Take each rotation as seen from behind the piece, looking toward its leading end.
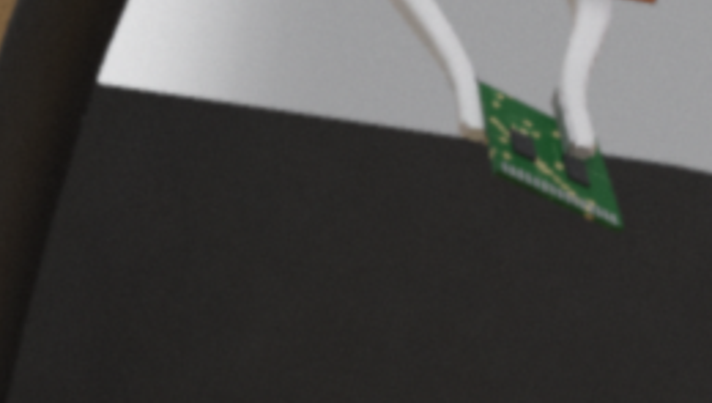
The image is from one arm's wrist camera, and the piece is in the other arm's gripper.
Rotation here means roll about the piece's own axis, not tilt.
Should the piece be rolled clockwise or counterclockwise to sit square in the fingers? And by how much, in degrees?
17.7 degrees clockwise
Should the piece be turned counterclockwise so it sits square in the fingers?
No
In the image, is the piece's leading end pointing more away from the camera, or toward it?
Toward
